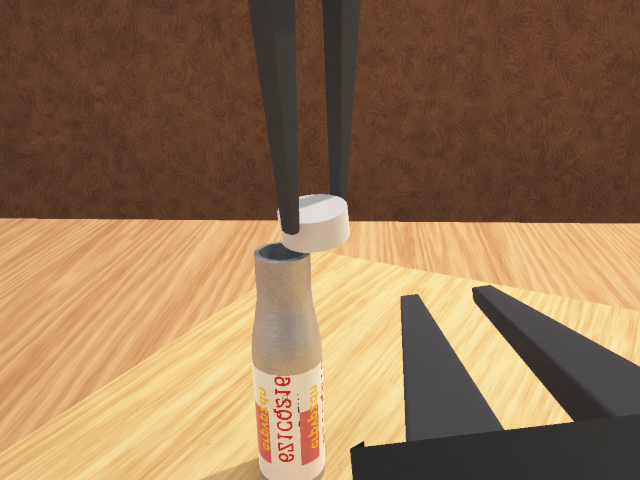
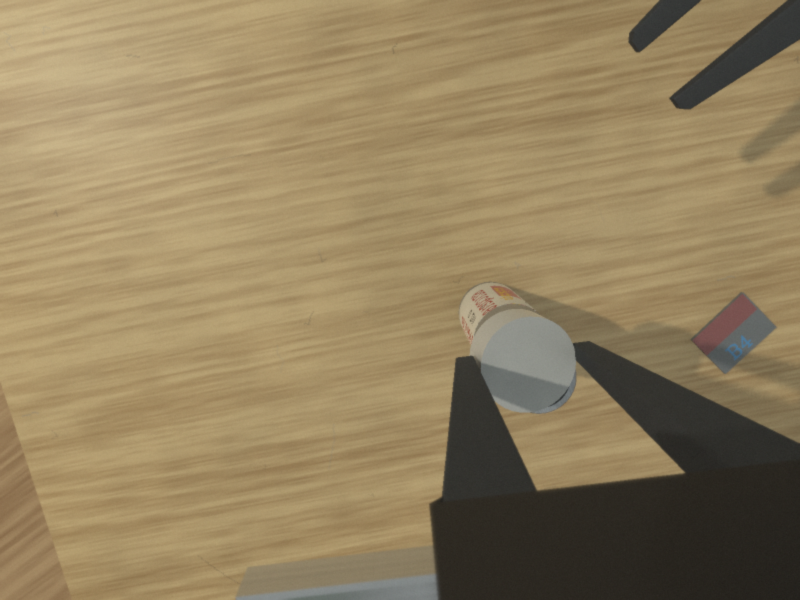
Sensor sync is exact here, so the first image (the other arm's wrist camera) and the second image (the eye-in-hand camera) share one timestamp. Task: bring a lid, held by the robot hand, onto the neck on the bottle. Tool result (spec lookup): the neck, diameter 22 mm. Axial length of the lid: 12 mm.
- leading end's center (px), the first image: (315, 236)
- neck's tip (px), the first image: (282, 251)
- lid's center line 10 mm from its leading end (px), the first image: (312, 213)
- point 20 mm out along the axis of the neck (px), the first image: (279, 201)
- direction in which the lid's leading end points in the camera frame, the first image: [0.11, 0.89, 0.45]
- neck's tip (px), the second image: (540, 379)
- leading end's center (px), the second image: (514, 353)
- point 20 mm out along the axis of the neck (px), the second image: (557, 402)
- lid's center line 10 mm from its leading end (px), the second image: (526, 363)
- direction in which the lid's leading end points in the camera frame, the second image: [-0.14, -0.16, 0.98]
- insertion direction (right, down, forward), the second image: [0.00, -0.17, 0.98]
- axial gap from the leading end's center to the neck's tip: 5.3 mm
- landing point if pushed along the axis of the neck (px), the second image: (510, 349)
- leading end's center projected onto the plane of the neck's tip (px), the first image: (315, 249)

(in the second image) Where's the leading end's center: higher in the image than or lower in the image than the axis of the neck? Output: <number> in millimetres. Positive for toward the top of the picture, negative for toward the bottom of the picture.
9.4

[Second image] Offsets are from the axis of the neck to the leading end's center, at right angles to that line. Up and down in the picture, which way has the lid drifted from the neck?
Up

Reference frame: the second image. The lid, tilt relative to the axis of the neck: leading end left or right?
left

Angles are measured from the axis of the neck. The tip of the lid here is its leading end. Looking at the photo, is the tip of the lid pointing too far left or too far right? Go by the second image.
It's pointing too far left.

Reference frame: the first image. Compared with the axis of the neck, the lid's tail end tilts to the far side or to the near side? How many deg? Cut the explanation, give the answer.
near side, 6 degrees

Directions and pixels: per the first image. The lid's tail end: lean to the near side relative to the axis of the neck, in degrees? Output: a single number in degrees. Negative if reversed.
6
